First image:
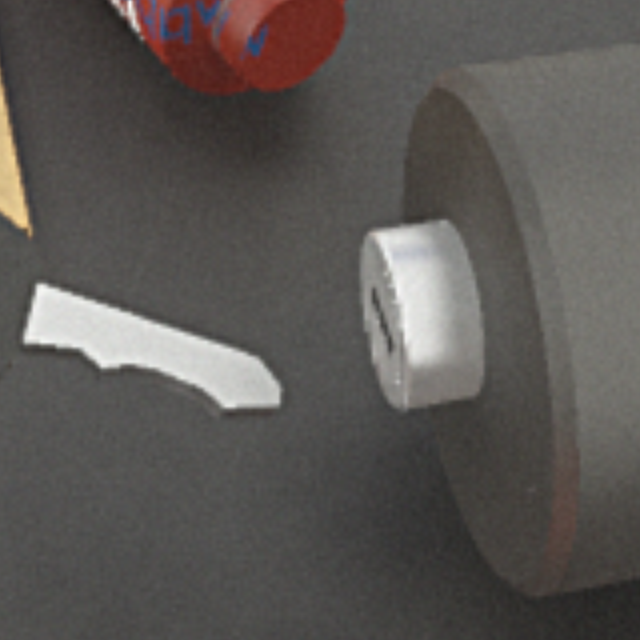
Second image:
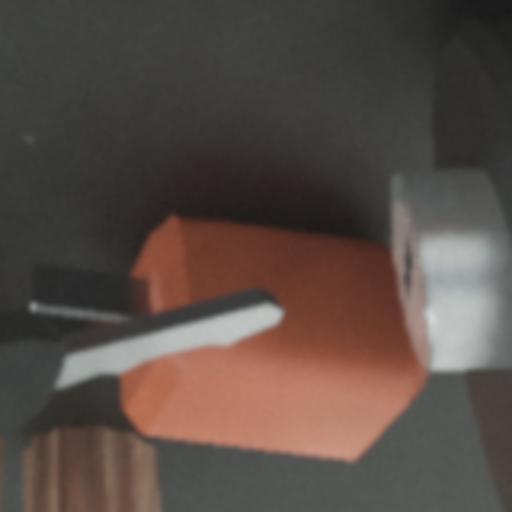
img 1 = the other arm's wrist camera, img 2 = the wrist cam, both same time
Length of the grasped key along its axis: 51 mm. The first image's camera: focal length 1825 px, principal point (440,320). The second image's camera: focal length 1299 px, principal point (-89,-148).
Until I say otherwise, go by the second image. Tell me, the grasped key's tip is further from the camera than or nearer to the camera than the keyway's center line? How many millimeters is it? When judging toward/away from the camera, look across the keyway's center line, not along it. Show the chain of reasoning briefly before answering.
The second image: tip at (275,308), keyway at (408,268)
The first image: tip at (275,402), keyway at (382,321)
Let g be the gap along the axis, d the offset away from the second image's camera, and s the offset downward in the second image
s ≈ 3.4 mm
In the second image it looks 14.6 mm out along the axis: 0.99 g + 0.13 d = 14.6
In the first image it looks 6.7 mm across the axis (down is positive): 0.98 d - 0.17 s = 6.7
Solving: g = 13.8 mm, d = 7.4 mm
So: Further, 7.4 mm

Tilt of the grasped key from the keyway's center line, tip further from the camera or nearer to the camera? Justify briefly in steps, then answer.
If it were straight, the grasped key would be seen about 88° from end-on
It's seen about 62° from end-on
Its rear end leans 88 - 62 = 26° nearer to the camera, so its tip points further from the camera
So: Further

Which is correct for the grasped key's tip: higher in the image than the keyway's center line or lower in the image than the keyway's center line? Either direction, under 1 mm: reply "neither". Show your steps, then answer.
Tip at (275,308), keyway at (408,268)
Gap along the axis ≈ 13.8 mm
Pushed straight in, it lands at (404,302)
Its miss has a component of 33.9 px toward the bottom of the picture
Scale that way ≈ 9.9 px/mm
Offset = 33.9 / 9.9 = 3.4 mm
So: Lower
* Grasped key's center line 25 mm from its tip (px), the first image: (48,327)
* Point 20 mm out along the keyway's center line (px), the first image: (202,350)
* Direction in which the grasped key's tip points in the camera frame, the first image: [0.90, 0.32, 0.30]
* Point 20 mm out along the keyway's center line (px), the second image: (214,277)
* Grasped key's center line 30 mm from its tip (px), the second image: (28,372)
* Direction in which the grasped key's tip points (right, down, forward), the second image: [0.95, -0.12, 0.30]
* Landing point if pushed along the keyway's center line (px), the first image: (401,381)
